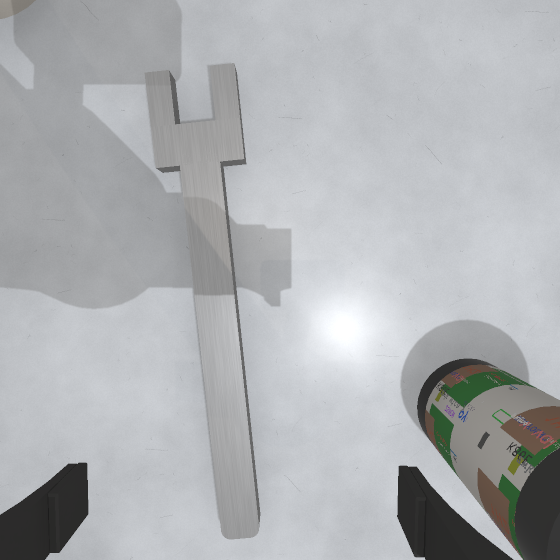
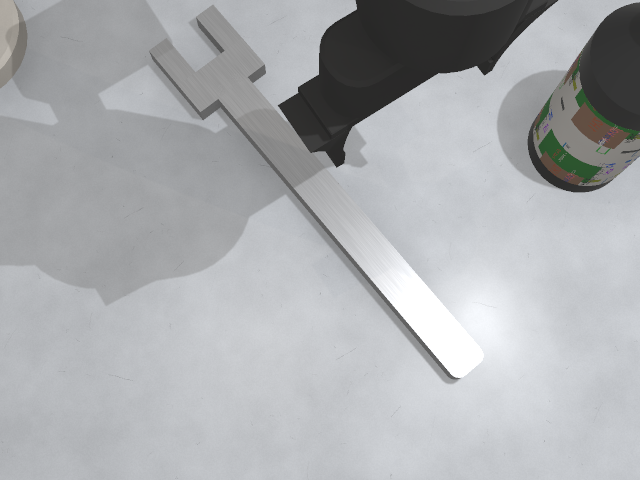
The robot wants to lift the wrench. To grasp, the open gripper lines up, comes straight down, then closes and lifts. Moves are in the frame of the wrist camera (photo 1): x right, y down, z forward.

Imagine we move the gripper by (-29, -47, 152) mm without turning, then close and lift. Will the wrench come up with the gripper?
Yes.

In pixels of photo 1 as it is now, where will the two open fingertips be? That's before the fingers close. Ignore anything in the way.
(156, 290) and (282, 291)

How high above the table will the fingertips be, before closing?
5 mm

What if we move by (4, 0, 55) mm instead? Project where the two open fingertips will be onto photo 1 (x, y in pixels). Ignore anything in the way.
(165, 416) and (367, 418)

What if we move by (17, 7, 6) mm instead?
(161, 503) and (451, 506)
